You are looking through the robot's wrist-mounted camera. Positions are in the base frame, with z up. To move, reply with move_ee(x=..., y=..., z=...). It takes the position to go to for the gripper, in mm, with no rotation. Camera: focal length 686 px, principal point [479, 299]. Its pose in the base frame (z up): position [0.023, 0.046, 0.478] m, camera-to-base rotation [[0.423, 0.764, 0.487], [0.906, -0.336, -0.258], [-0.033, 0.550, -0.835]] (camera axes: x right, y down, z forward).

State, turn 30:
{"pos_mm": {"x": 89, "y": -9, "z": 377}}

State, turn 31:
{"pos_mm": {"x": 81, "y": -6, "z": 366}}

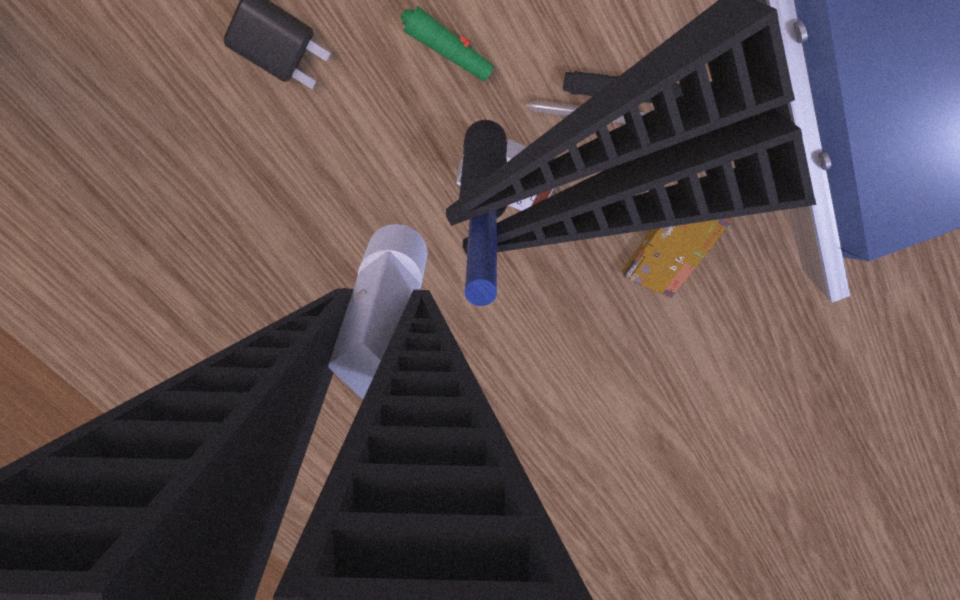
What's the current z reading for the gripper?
366 mm

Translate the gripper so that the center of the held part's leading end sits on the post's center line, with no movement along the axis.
move_ee(x=99, y=6, z=366)

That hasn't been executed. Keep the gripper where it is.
move_ee(x=81, y=-6, z=366)

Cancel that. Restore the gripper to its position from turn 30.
move_ee(x=89, y=-9, z=377)
